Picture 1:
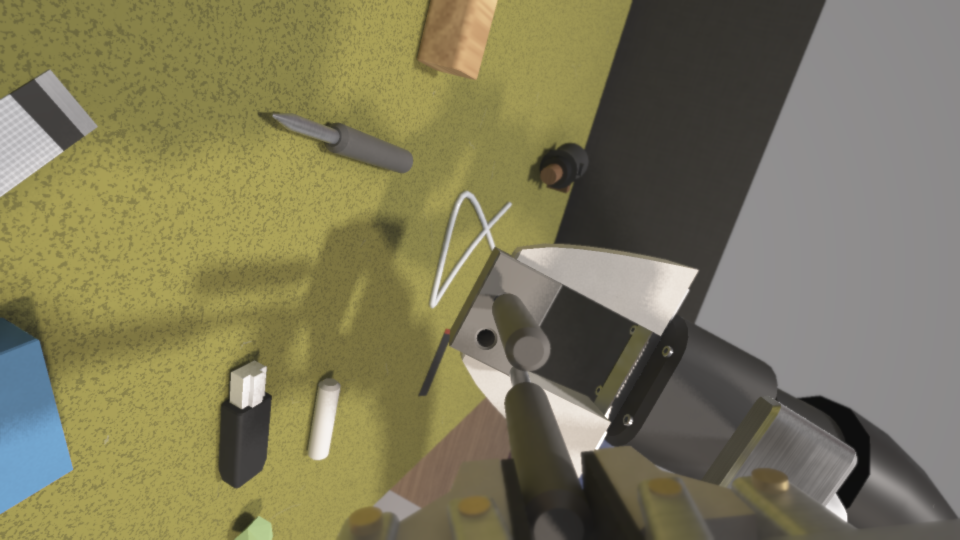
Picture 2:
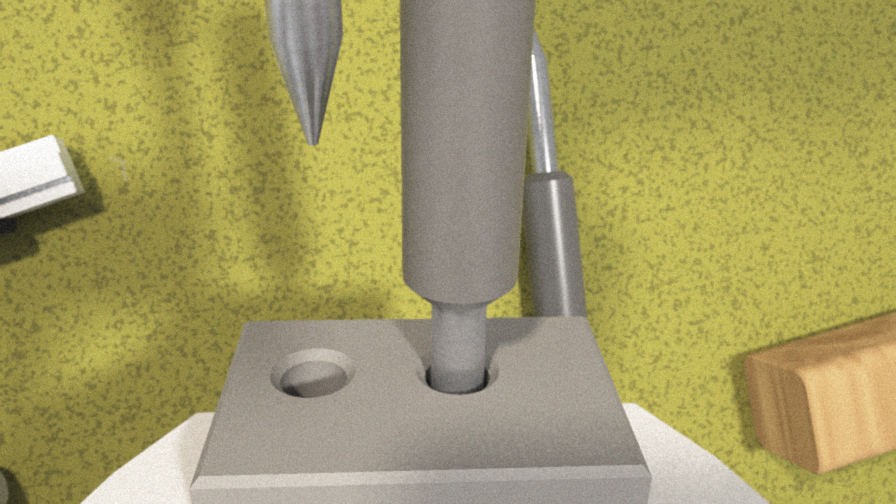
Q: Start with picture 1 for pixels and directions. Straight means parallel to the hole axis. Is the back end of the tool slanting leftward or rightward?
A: It slants leftward.

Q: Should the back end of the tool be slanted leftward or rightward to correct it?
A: It should be slanted rightward.

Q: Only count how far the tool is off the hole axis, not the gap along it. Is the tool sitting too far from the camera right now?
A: Yes

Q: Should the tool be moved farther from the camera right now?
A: No

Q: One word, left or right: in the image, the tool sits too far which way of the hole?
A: right

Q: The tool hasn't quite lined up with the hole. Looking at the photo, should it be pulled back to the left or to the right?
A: It should be pulled back to the left.

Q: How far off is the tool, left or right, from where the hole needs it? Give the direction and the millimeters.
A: 8 mm right
